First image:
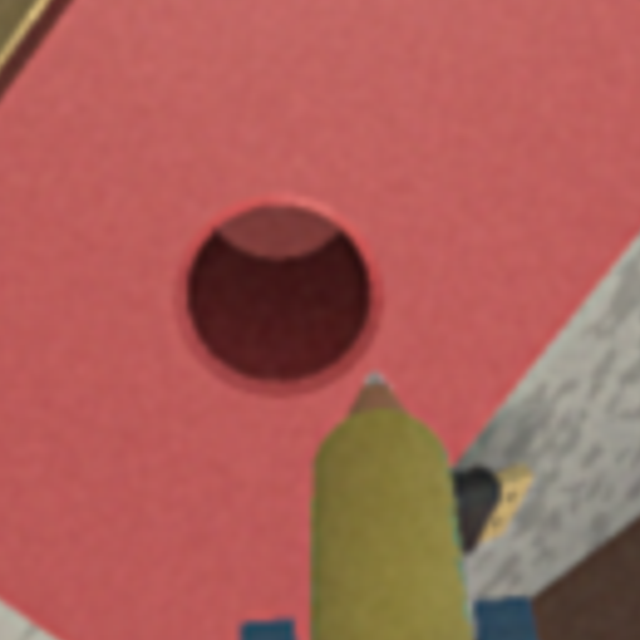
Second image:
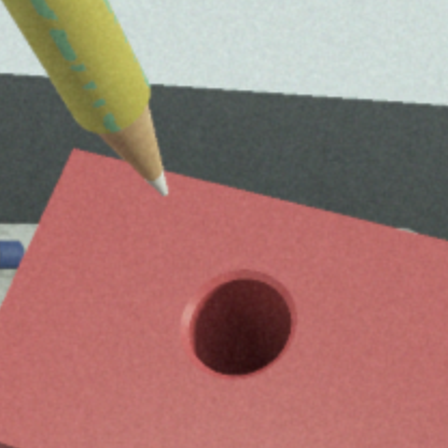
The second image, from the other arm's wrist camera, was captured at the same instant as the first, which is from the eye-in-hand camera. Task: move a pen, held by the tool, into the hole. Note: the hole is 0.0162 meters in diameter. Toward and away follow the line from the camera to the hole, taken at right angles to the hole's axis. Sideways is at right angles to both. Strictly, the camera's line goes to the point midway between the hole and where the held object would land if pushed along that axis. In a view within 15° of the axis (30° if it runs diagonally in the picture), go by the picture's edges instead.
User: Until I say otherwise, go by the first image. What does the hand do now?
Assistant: Shift the pen 7.4 mm left. Then push it straight in.
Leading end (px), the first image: [374, 377]
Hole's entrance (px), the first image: [278, 297]
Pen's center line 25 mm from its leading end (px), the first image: [381, 485]
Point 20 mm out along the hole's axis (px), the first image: [279, 364]
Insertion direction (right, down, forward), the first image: [-0.01, -0.32, 0.95]
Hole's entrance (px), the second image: [238, 323]
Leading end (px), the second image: [164, 192]
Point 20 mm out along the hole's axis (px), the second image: [205, 265]
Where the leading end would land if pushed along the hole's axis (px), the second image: [216, 286]
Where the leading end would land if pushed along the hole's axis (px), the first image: [363, 278]
